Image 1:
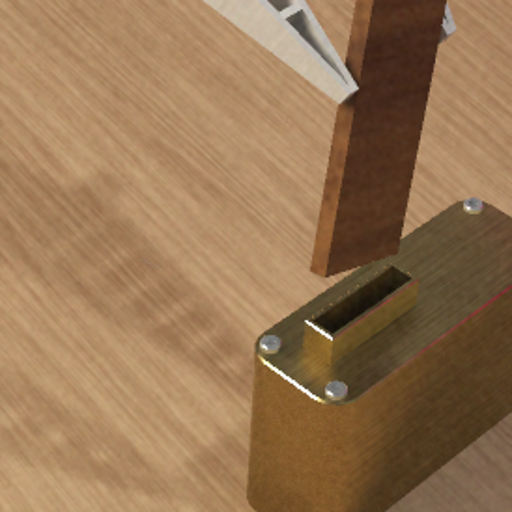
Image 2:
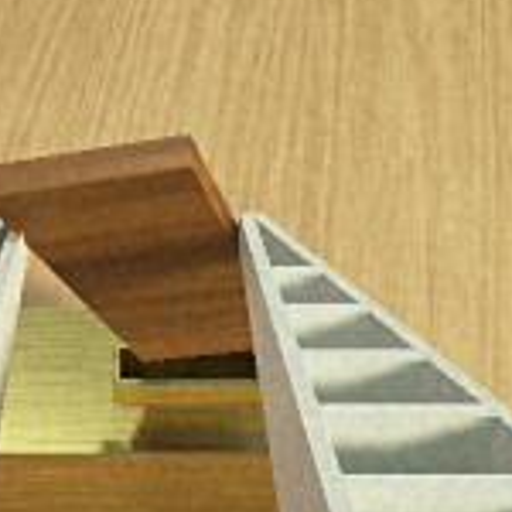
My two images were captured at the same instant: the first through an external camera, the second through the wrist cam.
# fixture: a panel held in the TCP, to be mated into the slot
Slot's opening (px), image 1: (363, 299)
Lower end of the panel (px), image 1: (354, 262)
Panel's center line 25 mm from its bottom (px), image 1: (370, 173)
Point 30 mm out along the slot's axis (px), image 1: (373, 212)
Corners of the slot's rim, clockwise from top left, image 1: (312, 320), (392, 265), (412, 278), (332, 334)
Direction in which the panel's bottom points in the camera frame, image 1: [-0.15, 0.86, 0.48]
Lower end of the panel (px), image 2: (214, 341)
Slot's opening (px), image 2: (195, 363)
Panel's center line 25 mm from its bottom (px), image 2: (183, 300)
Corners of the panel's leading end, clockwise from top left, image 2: (142, 337), (287, 320), (289, 346), (142, 361)
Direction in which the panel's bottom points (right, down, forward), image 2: [0.28, 0.46, 0.84]
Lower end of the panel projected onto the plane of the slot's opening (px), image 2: (210, 370)
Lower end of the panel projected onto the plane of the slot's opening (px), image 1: (350, 301)

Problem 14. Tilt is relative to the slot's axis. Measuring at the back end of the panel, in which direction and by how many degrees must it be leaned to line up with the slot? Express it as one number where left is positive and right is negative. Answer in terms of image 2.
-15°

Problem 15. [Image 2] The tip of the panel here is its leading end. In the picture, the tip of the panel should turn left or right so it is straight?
left

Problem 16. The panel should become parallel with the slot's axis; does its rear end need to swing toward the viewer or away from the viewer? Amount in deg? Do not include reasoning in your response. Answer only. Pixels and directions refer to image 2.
11° away

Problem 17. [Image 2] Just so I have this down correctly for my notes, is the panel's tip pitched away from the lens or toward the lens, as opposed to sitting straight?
Away

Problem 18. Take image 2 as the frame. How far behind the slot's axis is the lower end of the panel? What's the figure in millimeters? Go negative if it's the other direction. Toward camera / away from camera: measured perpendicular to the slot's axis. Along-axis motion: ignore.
-1.3

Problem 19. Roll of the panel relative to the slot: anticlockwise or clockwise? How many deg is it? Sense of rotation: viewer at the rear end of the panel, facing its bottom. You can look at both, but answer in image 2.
0°
